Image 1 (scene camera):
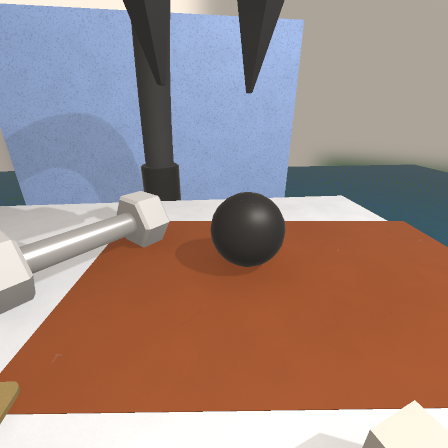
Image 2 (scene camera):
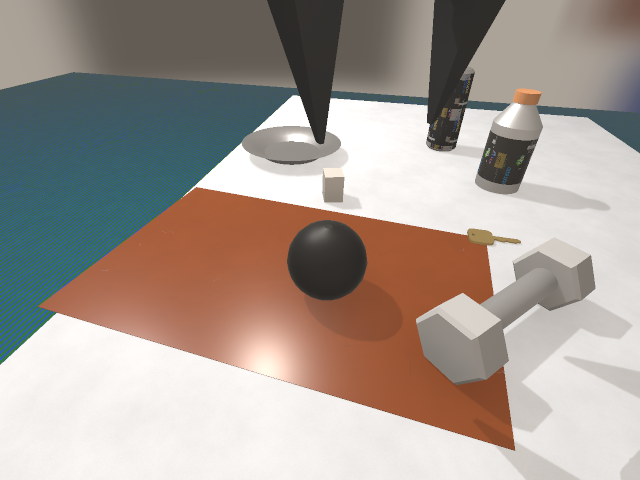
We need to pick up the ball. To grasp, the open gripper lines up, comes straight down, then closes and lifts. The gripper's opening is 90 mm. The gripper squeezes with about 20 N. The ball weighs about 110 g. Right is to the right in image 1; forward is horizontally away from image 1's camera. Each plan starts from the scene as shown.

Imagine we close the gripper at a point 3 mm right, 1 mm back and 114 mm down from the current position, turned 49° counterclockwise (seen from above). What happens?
It slips out as the fingers close.

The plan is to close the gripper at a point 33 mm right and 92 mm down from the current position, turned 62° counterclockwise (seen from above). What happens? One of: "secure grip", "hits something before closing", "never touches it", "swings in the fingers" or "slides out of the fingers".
slides out of the fingers
